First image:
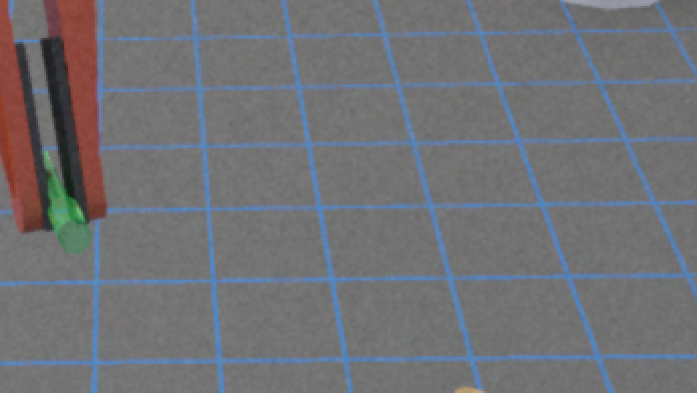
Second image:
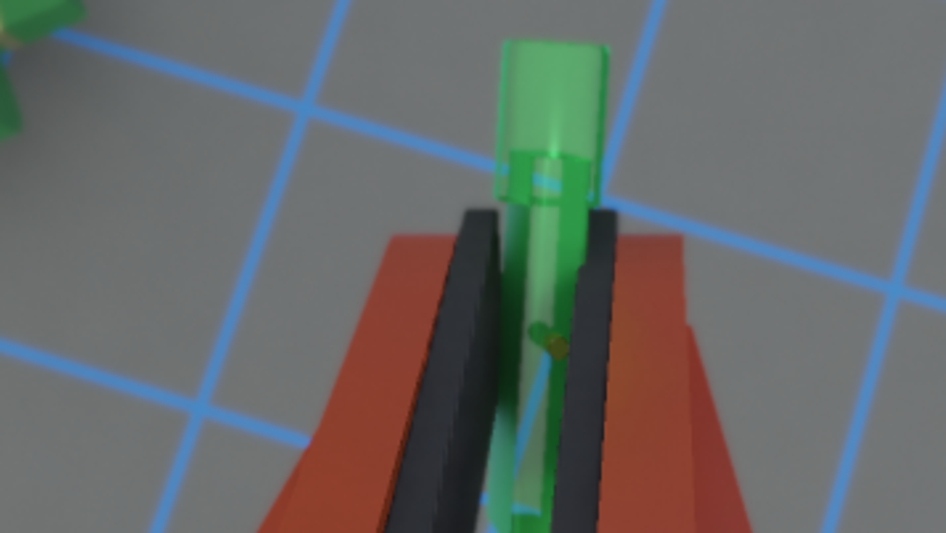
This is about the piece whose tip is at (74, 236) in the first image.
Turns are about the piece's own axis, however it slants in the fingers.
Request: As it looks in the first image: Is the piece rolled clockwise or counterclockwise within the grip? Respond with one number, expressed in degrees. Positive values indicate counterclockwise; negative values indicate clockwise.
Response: 14

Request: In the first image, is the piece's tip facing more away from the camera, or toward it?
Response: Toward
